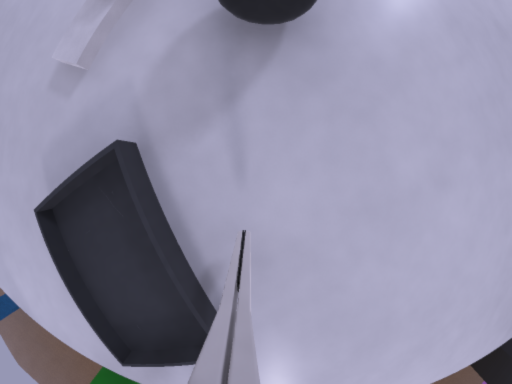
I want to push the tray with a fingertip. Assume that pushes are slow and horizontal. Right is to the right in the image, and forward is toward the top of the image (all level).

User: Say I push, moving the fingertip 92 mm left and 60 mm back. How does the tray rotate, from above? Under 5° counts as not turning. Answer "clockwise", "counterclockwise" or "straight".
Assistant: clockwise

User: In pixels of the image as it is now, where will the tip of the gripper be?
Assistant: (127, 301)

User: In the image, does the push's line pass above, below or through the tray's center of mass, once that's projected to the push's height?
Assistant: Below it

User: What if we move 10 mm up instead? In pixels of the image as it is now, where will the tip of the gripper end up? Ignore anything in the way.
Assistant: (242, 241)
